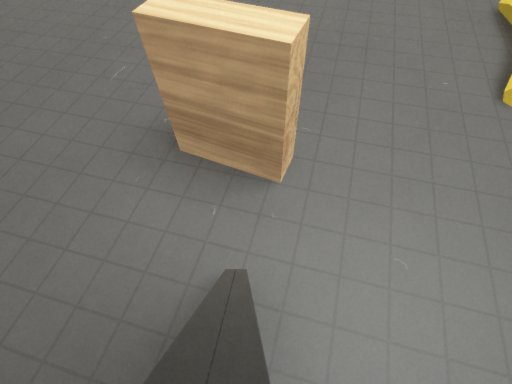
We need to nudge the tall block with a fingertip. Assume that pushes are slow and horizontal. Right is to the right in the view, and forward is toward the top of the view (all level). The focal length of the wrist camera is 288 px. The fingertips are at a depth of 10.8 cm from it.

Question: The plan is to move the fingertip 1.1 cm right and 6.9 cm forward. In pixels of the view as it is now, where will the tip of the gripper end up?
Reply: (264, 145)

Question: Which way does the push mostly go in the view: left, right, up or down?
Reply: up

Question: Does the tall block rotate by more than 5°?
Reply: Yes.

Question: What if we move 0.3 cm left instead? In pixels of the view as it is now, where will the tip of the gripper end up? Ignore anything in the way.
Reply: (229, 280)

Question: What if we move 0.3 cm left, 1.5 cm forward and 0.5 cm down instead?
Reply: (233, 248)
